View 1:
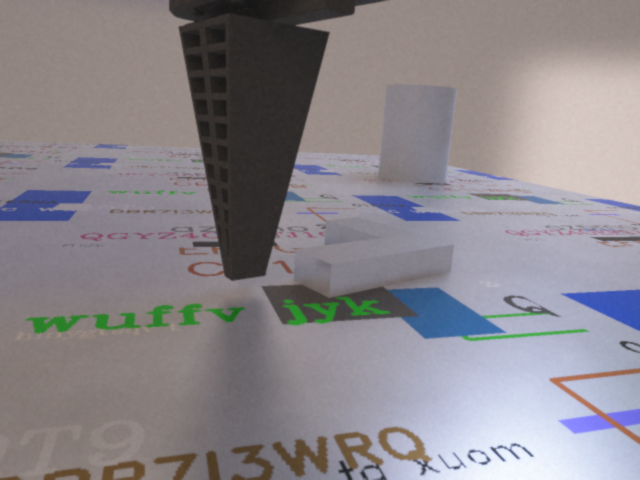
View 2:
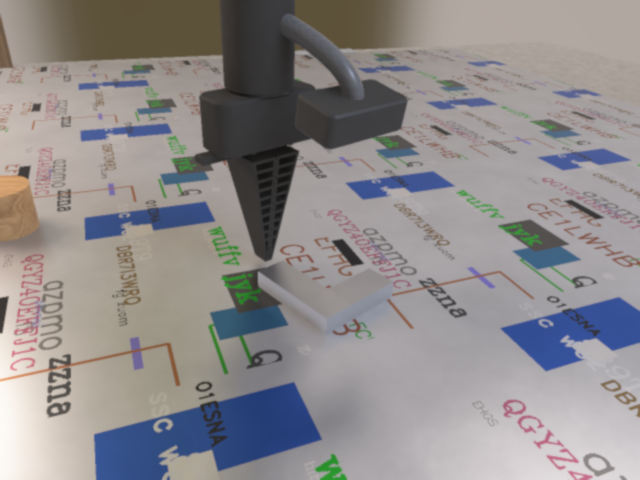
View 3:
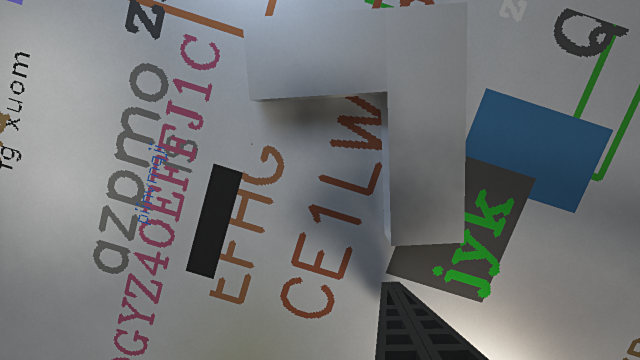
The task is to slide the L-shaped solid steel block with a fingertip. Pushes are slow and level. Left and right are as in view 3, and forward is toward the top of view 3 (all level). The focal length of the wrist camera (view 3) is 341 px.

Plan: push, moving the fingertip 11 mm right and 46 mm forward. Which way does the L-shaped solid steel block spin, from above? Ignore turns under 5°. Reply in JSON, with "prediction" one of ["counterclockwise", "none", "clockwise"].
{"prediction": "counterclockwise"}
